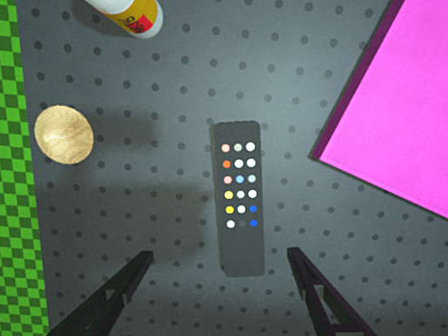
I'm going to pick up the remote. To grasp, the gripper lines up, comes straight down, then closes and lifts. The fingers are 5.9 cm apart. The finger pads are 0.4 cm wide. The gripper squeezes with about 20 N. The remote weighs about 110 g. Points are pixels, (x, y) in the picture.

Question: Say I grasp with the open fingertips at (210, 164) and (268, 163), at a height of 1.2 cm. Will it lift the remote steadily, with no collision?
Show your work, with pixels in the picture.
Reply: Way in: clear.
The fingers overlap it by 0.7 cm from their tips.
Width at the pads: 4.3 cm
Once gripped, the pads press on it head-on.
Weight: about 110 g
Center of mass: (241, 202), 4.2 cm horizontally from the middle of where it's gripped
The pads can hold that.
Answer: Yes
